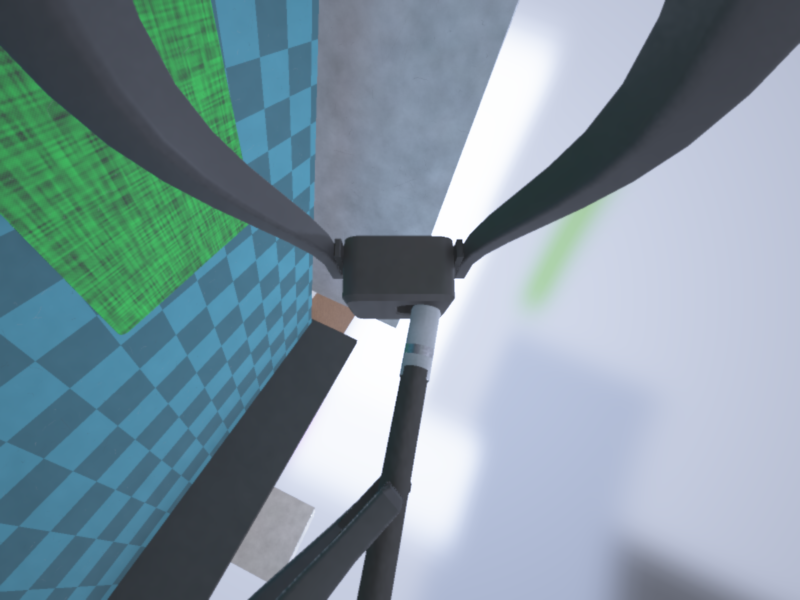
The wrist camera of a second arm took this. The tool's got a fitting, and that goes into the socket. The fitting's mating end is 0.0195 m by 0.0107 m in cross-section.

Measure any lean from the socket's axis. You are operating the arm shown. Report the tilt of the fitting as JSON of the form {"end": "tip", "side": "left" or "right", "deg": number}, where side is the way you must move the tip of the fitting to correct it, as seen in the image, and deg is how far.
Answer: {"end": "tip", "side": "left", "deg": 11}
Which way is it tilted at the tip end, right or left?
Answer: right
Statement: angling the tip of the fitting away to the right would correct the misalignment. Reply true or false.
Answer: false
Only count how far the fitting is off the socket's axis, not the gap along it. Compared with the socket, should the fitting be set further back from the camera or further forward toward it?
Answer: Further back
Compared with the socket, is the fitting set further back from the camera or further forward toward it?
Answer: Further forward
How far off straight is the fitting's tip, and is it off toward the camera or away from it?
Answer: 6°, away from the camera
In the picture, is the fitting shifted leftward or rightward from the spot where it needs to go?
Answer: It's shifted rightward.
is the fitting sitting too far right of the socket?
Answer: yes
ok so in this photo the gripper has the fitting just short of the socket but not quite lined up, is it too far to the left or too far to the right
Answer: too far to the right
